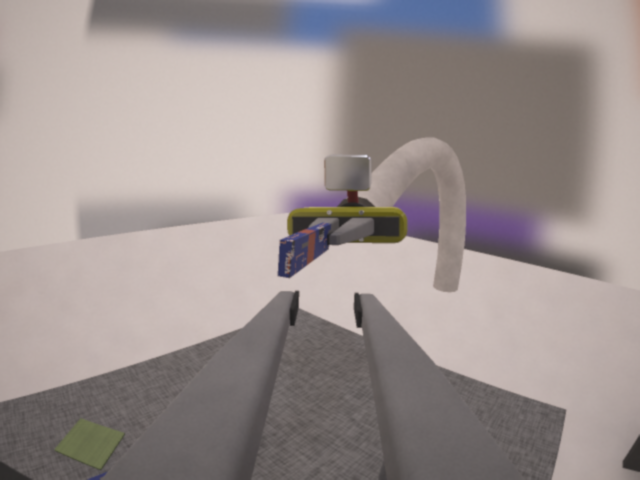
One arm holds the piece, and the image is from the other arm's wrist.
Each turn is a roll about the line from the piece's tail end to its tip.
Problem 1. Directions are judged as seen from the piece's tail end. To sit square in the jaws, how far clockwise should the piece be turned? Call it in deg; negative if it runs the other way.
6

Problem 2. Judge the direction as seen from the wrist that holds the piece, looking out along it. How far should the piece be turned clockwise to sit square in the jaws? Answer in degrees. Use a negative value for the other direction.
6
